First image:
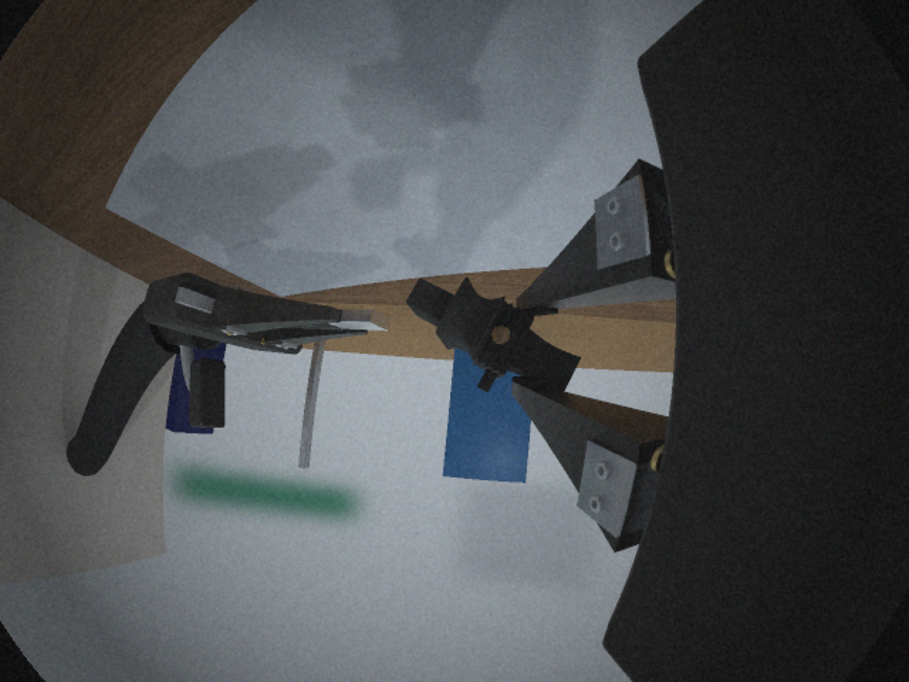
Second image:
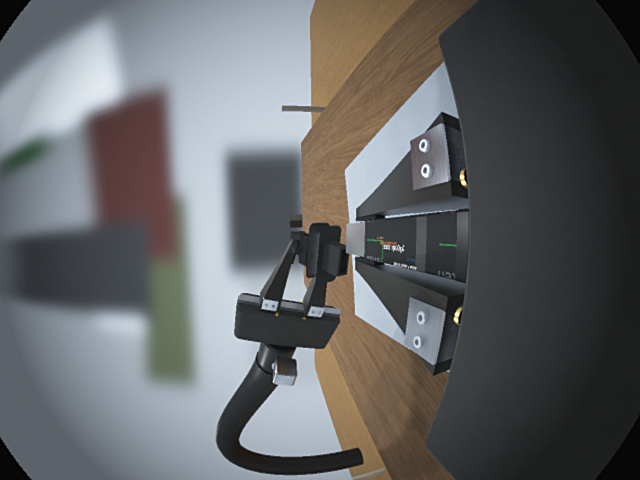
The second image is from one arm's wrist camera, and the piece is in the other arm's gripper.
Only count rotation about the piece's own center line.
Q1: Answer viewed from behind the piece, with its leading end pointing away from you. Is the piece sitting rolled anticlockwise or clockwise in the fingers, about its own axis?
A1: clockwise

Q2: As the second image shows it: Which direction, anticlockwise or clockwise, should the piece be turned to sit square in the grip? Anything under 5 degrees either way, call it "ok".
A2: clockwise

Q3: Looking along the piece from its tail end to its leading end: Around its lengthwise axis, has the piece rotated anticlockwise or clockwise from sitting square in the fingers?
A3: clockwise

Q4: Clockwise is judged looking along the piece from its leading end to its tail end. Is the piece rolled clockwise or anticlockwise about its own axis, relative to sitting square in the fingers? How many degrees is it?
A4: 11 degrees anticlockwise
